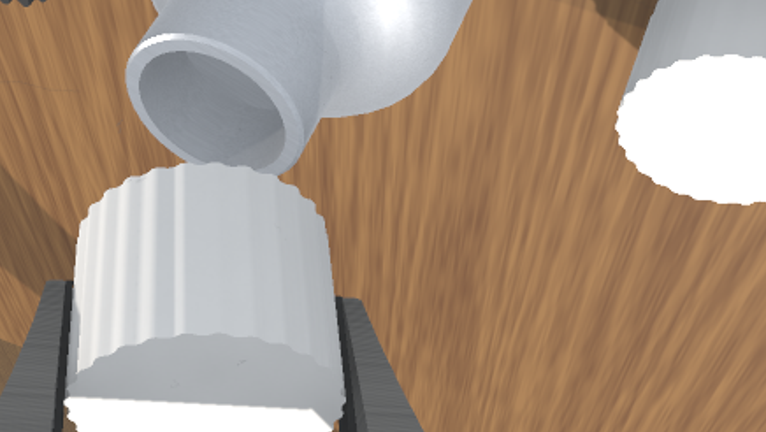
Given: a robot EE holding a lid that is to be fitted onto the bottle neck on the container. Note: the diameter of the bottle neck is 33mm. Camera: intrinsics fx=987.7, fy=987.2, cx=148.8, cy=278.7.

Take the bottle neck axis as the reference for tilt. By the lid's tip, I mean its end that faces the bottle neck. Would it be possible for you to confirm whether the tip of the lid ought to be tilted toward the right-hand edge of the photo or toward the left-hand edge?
It ought to be tilted toward the right-hand edge.
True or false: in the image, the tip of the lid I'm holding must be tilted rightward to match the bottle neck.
True
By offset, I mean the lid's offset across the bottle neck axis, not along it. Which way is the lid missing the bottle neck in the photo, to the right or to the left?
It's missing it to the right.
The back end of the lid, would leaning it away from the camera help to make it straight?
Yes
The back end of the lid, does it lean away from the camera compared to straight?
No
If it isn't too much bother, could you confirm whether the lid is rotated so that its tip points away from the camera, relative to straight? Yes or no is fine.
Yes
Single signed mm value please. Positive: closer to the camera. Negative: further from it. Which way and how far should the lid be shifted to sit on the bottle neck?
2.9
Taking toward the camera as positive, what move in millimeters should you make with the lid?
2.9 mm
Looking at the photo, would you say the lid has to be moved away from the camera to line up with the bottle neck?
No
